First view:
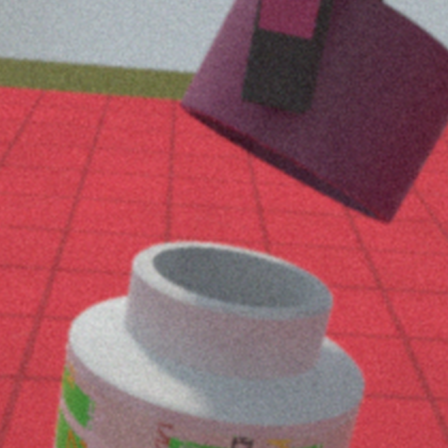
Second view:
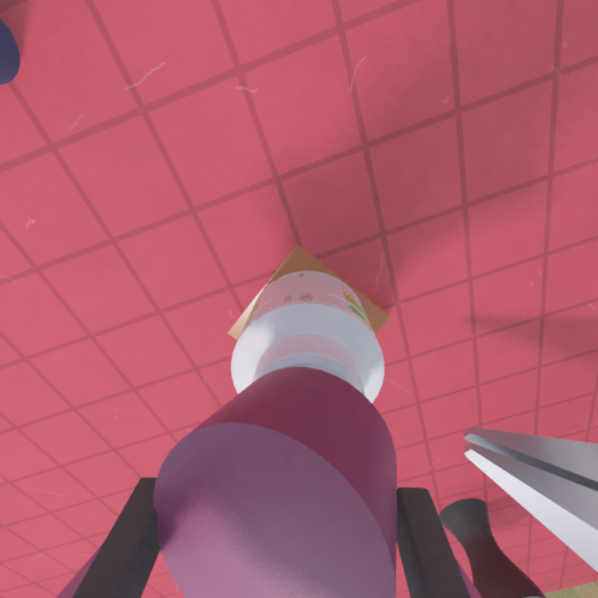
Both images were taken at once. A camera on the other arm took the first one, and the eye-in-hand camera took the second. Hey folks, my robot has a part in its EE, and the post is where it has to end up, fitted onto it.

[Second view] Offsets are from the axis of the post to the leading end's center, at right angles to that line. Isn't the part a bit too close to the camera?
Yes
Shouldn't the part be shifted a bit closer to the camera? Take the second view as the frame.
No
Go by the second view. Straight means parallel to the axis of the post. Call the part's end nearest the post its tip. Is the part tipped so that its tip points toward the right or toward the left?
Its tip points toward the right.
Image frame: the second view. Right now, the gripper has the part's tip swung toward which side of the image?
Right
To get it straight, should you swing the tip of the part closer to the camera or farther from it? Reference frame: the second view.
closer
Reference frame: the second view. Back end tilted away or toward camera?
toward
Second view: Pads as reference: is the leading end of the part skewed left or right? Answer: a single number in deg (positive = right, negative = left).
17
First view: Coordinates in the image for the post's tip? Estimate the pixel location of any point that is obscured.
(234, 275)
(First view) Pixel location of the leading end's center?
(284, 166)
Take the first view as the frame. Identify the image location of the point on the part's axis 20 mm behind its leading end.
(332, 79)
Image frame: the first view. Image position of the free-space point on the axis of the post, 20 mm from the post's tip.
(252, 187)
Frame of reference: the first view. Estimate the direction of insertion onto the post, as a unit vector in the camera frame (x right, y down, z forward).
[-0.19, 0.90, 0.39]
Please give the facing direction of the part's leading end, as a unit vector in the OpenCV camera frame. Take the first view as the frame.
[-0.48, 0.86, 0.14]
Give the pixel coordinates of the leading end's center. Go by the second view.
(306, 449)
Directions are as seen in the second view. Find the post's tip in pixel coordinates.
(307, 403)
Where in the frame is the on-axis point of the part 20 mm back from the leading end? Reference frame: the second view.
(280, 501)
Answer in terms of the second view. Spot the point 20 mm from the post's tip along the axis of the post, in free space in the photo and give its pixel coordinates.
(306, 447)
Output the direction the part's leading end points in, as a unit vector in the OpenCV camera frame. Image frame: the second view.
[0.32, -0.11, 0.94]
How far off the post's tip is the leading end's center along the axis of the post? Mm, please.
25.9 mm
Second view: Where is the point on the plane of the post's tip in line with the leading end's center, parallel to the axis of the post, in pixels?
(307, 391)
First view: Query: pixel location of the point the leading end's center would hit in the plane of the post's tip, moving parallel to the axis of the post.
(259, 282)
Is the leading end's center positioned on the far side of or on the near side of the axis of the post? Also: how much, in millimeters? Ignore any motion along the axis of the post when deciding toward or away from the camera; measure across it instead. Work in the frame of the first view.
near side, 1.2 mm
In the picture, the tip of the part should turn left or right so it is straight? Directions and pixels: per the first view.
right
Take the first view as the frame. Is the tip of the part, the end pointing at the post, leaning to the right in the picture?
No
